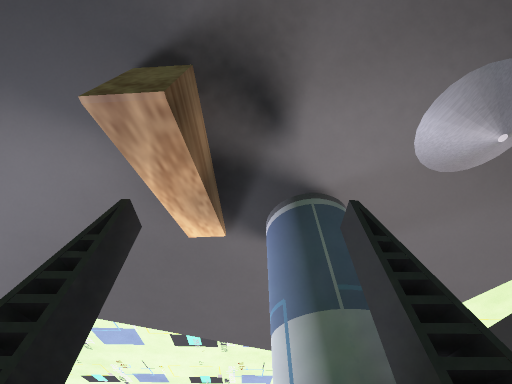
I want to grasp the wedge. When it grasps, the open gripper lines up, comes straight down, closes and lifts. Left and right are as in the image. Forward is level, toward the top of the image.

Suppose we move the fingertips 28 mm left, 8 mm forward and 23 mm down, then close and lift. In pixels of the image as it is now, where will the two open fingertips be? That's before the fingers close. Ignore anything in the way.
[83, 160] and [264, 161]

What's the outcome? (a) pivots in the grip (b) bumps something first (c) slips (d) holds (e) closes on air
d

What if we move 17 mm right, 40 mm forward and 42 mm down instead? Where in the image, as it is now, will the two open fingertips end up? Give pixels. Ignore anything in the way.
[190, 66] and [380, 67]

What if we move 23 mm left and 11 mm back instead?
[86, 234] and [279, 235]
